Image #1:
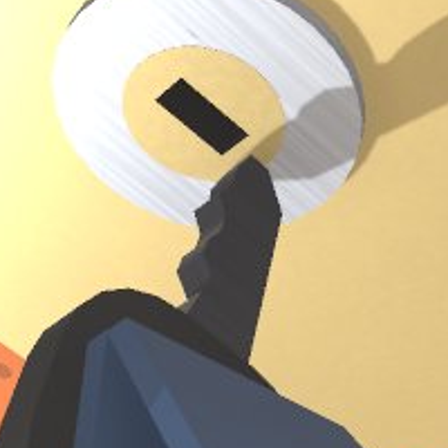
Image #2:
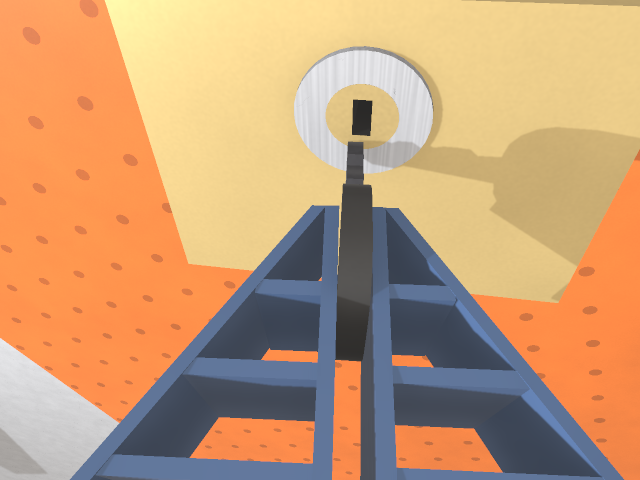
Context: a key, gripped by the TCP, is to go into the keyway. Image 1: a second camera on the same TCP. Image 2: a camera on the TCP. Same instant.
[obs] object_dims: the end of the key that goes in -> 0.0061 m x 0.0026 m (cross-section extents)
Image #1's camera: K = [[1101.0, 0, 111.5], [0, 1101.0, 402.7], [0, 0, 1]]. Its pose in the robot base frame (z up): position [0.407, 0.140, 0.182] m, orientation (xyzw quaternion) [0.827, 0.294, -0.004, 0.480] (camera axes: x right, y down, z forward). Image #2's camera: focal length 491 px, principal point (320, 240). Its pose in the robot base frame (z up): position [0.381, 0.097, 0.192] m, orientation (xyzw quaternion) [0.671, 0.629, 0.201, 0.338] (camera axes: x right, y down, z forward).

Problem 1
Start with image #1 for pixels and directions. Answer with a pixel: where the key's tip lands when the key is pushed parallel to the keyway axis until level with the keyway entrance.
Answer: (248, 168)

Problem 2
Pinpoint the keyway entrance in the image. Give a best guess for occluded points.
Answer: (202, 117)

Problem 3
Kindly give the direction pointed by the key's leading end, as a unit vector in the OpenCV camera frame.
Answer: [0.24, -0.76, 0.61]

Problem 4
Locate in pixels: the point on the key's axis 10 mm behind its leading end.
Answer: (223, 262)

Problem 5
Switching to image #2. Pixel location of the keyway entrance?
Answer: (361, 118)

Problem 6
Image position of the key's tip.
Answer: (355, 146)

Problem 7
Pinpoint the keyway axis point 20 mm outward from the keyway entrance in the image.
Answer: (347, 196)

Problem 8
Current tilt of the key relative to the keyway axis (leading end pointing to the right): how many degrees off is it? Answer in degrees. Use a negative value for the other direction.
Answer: -5

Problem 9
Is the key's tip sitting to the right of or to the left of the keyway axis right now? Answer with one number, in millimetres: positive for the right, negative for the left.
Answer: -0.3

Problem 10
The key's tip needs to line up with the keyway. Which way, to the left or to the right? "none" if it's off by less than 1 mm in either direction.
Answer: none

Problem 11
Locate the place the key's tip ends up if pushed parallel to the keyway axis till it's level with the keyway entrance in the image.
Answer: (355, 145)

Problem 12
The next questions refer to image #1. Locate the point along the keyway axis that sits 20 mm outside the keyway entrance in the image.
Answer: (124, 325)

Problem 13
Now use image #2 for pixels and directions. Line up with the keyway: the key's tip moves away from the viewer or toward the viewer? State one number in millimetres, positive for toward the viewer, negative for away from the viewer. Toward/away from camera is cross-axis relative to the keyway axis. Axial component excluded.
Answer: +5.5

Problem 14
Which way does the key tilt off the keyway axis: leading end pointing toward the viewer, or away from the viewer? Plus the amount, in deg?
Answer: 1 degree away

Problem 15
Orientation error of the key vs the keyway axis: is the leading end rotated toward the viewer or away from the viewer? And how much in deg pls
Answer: 1 degree away

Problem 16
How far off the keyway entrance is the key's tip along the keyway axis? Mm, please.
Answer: 0.3 mm

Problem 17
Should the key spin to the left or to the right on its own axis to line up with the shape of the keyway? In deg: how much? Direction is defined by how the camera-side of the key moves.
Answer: 2 degrees left

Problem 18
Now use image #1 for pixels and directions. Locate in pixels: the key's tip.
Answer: (247, 171)

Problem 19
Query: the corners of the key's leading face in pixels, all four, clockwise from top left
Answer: (226, 172), (251, 154), (268, 169), (243, 187)

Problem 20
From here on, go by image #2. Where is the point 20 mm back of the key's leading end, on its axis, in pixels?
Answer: (353, 226)
